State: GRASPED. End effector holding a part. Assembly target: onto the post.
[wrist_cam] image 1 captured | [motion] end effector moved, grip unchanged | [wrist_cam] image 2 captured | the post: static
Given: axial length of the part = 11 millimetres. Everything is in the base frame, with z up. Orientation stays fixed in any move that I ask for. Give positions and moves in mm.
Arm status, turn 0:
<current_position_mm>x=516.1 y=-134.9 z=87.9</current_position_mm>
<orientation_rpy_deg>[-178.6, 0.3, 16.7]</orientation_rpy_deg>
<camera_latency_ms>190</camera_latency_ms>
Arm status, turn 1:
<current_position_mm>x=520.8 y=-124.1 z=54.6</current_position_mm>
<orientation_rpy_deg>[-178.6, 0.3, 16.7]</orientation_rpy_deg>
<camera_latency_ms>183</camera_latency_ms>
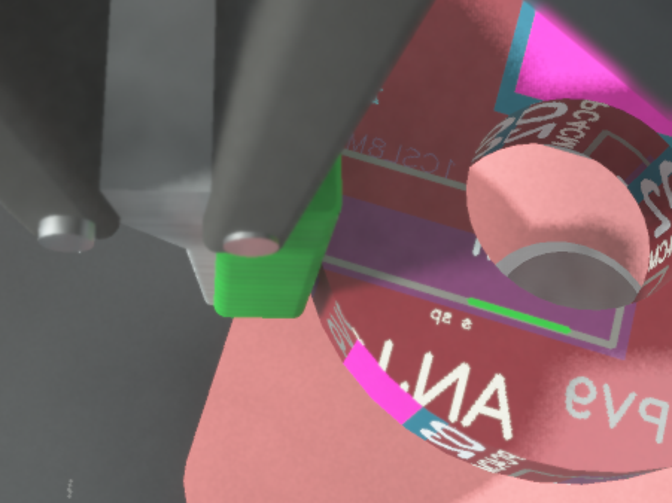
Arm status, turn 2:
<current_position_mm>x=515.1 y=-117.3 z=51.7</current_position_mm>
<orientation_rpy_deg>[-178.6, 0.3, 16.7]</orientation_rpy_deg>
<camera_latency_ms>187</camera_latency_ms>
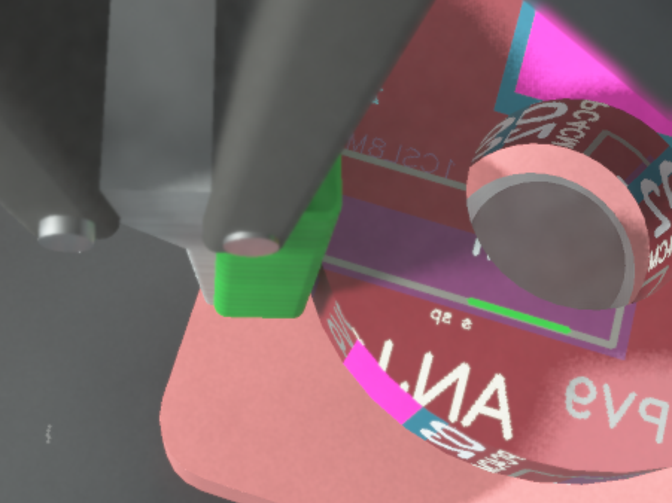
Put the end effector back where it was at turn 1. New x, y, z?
x=520.8 y=-124.1 z=54.6
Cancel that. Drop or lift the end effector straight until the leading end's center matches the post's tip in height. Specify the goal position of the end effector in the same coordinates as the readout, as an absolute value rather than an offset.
x=515.1 y=-117.3 z=45.0
